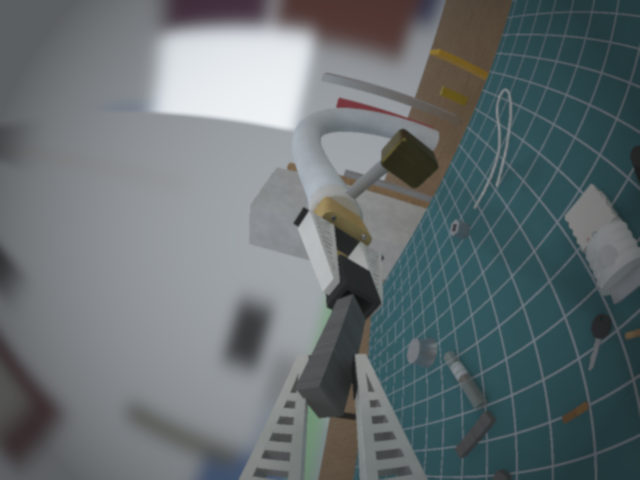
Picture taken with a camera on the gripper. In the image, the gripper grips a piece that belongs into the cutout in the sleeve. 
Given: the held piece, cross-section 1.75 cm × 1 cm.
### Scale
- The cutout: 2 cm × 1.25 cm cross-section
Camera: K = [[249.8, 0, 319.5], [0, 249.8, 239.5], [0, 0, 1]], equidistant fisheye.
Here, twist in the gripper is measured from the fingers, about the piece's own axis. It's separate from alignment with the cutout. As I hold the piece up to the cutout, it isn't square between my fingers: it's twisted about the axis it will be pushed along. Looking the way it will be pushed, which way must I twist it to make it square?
Clockwise
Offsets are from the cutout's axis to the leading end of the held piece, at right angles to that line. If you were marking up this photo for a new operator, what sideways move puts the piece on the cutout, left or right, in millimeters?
Right, 2.0 mm
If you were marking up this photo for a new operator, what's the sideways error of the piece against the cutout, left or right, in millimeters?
Left, 2.0 mm
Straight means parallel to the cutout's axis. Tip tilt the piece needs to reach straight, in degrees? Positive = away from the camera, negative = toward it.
-13.0°
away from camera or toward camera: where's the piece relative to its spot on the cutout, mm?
toward camera, 2.0 mm
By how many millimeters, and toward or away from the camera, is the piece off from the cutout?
2.0 mm toward the camera.
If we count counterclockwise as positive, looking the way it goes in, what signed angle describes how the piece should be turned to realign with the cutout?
27.7°
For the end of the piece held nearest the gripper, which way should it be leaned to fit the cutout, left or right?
right
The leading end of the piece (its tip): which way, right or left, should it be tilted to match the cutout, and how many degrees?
Left, 13.7°
